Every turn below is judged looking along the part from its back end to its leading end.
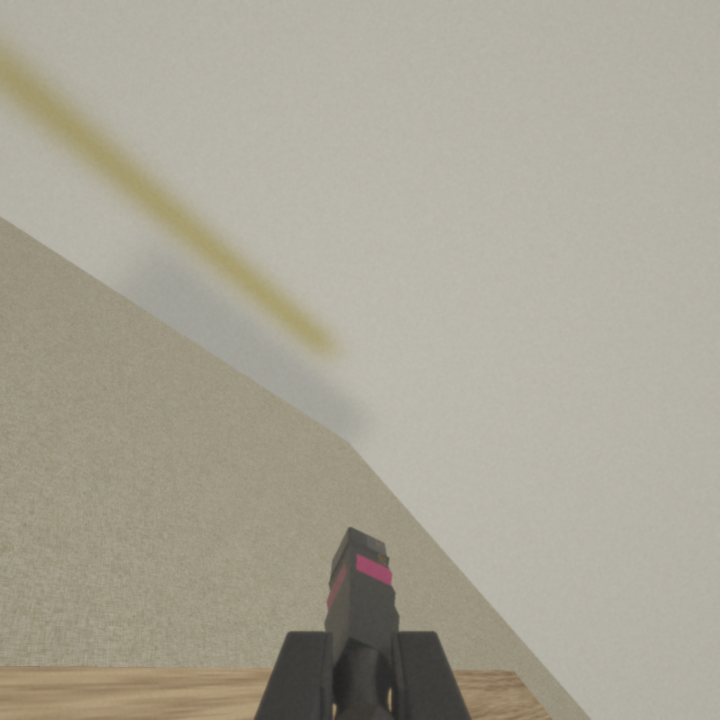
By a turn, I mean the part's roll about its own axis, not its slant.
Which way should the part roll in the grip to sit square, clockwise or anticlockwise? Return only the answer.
Anticlockwise

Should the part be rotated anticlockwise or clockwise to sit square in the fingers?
Anticlockwise
